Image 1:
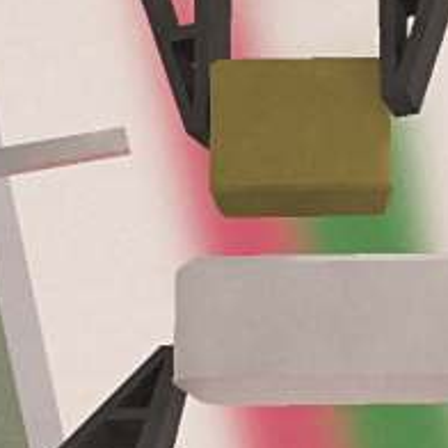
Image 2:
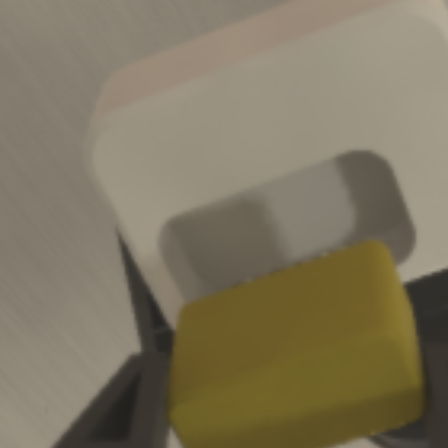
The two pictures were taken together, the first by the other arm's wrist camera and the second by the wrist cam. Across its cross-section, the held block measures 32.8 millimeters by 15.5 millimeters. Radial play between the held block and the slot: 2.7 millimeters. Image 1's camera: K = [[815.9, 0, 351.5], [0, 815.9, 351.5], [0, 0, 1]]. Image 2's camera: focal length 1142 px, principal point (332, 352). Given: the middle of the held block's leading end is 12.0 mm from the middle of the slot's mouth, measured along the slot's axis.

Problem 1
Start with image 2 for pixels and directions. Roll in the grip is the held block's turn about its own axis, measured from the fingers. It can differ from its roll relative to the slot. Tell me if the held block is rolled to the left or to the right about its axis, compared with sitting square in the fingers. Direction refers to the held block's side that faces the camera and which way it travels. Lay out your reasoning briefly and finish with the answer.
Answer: Across its leading end, its midline runs from (199, 344) to (394, 278)
Square in the fingers, that would run from (190, 314) to (400, 309)
So it's rolled about 20° to the left
Answer: left

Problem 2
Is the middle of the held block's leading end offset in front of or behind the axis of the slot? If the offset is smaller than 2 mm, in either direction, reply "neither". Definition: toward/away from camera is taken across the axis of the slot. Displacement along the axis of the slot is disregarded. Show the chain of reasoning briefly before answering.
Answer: Image 2: leading end at (295, 311), slot at (287, 241)
Image 1: leading end at (302, 204), slot at (309, 274)
Let g be the gap along the axis, d the offset away from image 2's camera, and s the offset to the right in image 2
s ≈ 1.0 mm
In image 2 it looks 10.4 mm out along the axis: 0.46 g + 0.89 d - 0.01 s = 10.4
In image 1 it looks 13.0 mm out along the axis: 0.96 g + 0.25 d + 0.1 s = 13.0
Solving: g = 12.0 mm, d = 5.5 mm
Answer: behind
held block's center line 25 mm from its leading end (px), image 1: (300, 78)
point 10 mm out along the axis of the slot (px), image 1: (309, 224)
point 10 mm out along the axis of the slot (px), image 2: (287, 273)
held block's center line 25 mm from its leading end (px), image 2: (296, 411)
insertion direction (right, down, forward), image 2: [-0.04, -0.54, 0.84]
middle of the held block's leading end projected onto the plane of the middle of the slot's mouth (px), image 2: (294, 272)
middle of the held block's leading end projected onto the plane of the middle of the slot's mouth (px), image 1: (303, 266)

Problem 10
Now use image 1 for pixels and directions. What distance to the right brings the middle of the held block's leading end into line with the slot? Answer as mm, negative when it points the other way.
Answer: 1.2

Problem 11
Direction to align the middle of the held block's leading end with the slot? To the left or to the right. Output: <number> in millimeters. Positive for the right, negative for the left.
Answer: 1.2
